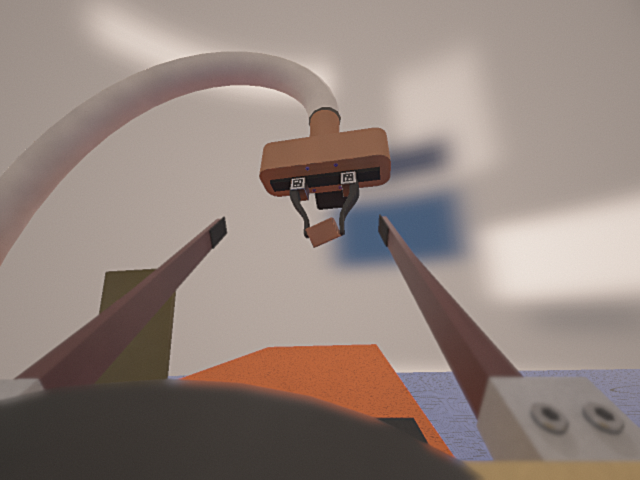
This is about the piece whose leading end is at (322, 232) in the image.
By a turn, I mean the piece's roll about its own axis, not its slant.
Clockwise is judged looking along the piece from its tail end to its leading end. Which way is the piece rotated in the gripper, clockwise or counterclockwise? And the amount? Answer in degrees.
19° clockwise

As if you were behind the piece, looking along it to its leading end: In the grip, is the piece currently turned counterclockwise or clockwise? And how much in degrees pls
19° clockwise

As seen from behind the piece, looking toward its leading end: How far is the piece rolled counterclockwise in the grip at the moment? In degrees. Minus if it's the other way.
-19
